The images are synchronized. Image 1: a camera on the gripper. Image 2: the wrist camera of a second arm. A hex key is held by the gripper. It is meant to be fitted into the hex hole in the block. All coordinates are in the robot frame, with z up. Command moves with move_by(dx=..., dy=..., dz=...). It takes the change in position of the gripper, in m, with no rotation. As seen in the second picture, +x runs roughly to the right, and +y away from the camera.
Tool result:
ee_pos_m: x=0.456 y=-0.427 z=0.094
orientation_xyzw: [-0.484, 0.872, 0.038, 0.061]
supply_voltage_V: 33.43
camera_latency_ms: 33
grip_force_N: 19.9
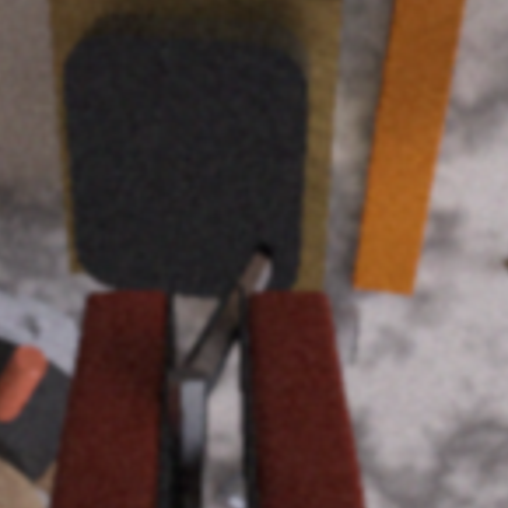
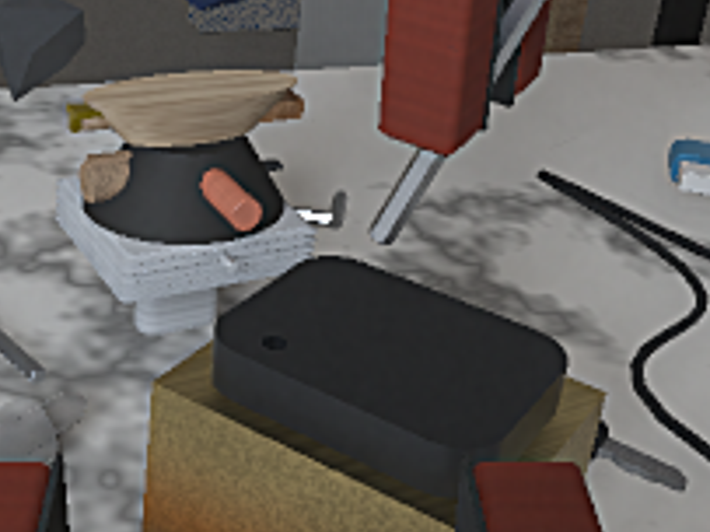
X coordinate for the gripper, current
0.456
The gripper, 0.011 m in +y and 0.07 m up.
move_by(dx=0.000, dy=0.011, dz=0.070)
